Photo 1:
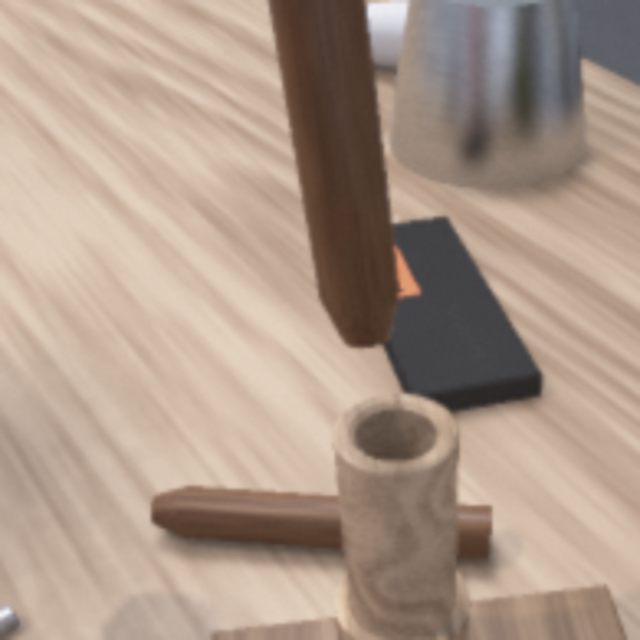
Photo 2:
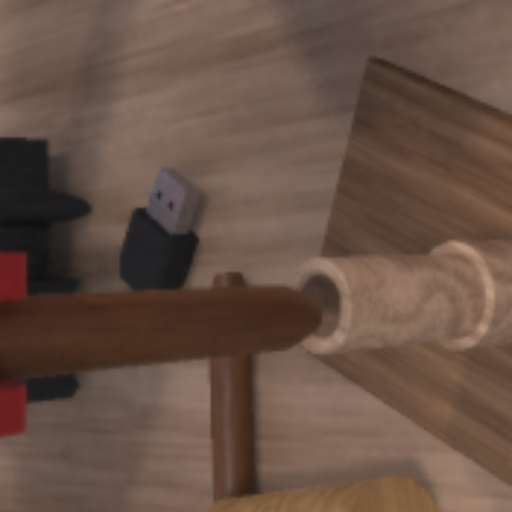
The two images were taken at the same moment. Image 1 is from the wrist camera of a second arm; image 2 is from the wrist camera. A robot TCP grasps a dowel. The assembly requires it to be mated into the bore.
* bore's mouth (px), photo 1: (395, 430)
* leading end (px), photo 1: (366, 337)
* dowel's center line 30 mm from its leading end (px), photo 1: (327, 70)
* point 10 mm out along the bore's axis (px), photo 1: (393, 361)
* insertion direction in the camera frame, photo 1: [0.00, 0.70, 0.71]
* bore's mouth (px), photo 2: (316, 306)
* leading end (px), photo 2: (307, 315)
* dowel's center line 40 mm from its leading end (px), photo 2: (74, 333)
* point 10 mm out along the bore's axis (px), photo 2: (264, 310)
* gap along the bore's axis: 0.8 cm
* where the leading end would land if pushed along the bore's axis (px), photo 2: (351, 312)
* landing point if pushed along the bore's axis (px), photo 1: (369, 393)
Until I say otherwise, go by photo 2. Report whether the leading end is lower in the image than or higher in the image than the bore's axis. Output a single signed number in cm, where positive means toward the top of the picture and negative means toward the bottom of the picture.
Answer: -0.1
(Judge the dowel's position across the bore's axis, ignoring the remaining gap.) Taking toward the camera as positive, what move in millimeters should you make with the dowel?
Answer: -8 mm
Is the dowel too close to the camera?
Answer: Yes.
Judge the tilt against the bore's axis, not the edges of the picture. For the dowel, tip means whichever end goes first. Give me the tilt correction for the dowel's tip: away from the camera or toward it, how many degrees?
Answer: Toward the camera, 8.0°
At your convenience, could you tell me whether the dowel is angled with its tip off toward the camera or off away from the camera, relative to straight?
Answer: Away
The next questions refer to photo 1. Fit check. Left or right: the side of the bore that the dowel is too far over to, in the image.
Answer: Left
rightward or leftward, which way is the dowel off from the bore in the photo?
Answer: leftward
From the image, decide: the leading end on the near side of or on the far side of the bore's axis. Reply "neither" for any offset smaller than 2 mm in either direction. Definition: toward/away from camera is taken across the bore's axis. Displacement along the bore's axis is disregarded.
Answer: far side
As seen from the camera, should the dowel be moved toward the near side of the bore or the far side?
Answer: near
